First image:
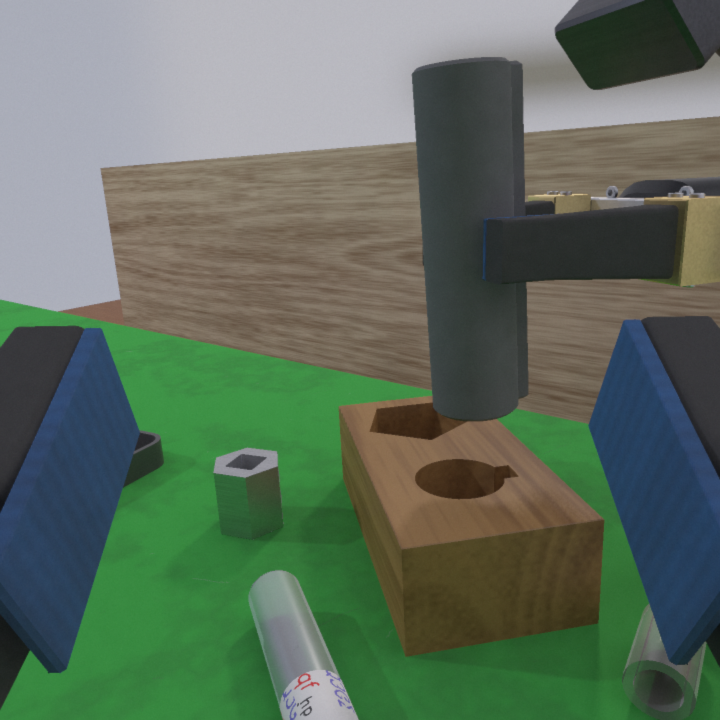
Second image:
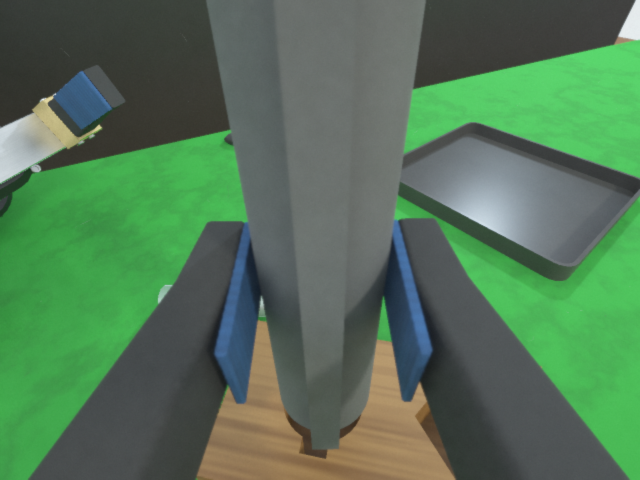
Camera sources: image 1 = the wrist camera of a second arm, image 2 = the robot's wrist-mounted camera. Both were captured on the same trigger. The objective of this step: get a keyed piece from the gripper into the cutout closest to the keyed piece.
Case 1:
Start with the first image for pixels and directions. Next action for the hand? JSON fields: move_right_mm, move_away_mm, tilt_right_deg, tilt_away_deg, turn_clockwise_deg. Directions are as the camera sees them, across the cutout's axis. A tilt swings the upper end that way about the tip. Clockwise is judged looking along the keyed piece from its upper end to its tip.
{"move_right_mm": -5.7, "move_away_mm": -4.0, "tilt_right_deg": 2, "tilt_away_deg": 1, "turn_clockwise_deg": 12}
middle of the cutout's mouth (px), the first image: (459, 477)
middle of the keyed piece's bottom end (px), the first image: (475, 406)
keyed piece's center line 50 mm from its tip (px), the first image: (469, 261)
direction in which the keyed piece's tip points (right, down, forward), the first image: [0.09, 0.95, 0.30]
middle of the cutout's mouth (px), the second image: (323, 398)
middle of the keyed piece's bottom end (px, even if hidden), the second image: (324, 386)
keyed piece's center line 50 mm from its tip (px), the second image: (322, 277)
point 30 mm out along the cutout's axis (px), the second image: (322, 358)
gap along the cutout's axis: 0.0251 m
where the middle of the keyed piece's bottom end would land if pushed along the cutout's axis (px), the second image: (325, 417)
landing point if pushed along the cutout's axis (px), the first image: (475, 473)
